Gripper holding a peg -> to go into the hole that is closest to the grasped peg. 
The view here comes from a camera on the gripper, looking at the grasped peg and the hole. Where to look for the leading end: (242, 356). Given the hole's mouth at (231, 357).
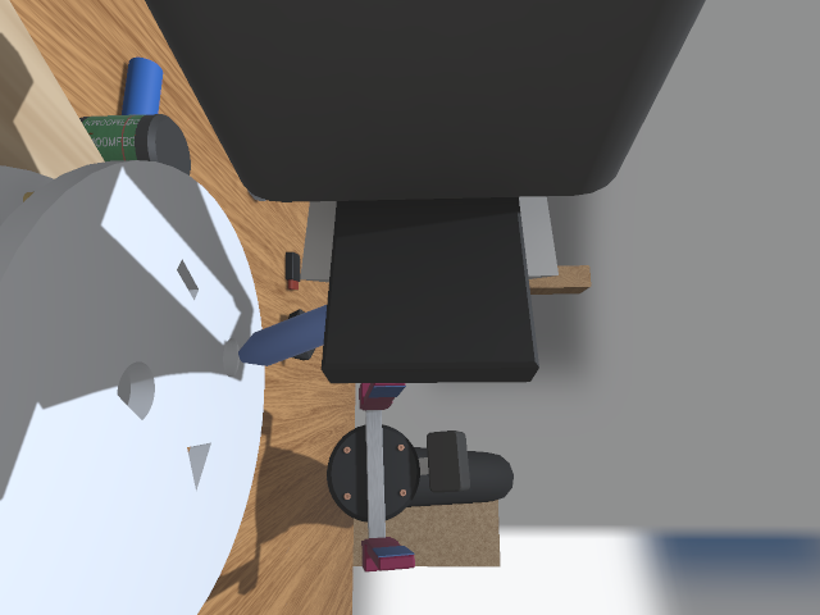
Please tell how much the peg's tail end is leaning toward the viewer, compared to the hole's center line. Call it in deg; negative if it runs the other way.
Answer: 5.7
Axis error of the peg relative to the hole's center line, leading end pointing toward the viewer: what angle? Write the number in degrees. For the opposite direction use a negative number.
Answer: -5.7
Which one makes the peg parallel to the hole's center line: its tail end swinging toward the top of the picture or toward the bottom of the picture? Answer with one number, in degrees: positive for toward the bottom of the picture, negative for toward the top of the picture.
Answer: 19.5
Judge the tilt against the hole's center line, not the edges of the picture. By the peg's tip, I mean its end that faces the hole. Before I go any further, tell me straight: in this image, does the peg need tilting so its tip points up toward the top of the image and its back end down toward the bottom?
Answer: Yes
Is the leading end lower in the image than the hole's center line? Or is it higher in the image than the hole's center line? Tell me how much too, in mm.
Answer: 0.3 mm higher
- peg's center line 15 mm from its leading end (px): (285, 339)
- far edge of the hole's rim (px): (239, 357)
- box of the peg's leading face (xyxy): [238, 350, 246, 362]
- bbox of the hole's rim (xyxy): [223, 339, 239, 376]
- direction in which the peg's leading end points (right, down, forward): [-0.93, 0.35, 0.10]
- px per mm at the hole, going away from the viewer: 1.3
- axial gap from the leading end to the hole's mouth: 3.7 mm
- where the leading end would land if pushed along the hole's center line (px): (230, 356)
